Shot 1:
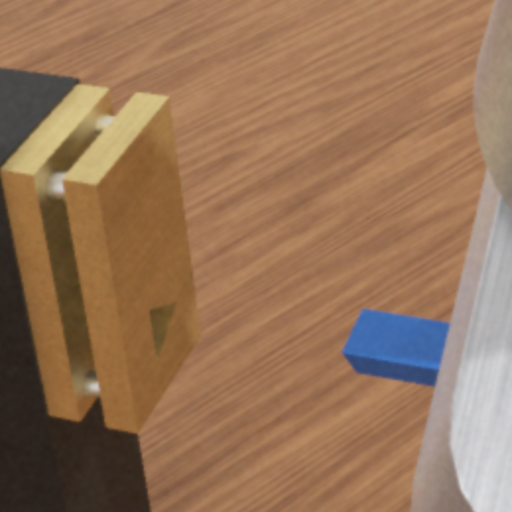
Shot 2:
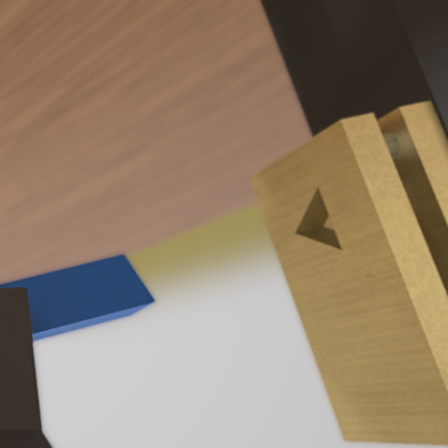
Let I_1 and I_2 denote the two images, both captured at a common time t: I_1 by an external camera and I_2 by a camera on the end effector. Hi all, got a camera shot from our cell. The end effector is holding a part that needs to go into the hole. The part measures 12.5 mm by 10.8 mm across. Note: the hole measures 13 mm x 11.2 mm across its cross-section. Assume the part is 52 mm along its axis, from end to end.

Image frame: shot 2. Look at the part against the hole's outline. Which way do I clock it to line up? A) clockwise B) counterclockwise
A
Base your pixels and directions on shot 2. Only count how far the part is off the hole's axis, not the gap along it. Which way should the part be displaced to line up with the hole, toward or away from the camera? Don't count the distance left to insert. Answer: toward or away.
away
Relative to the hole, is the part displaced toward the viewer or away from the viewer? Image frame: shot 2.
Toward the viewer
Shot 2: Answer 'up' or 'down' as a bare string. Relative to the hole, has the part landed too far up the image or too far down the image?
down
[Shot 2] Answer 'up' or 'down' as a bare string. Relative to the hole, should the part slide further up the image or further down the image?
up
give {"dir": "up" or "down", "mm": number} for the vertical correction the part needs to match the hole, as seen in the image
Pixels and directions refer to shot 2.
{"dir": "up", "mm": 4.0}
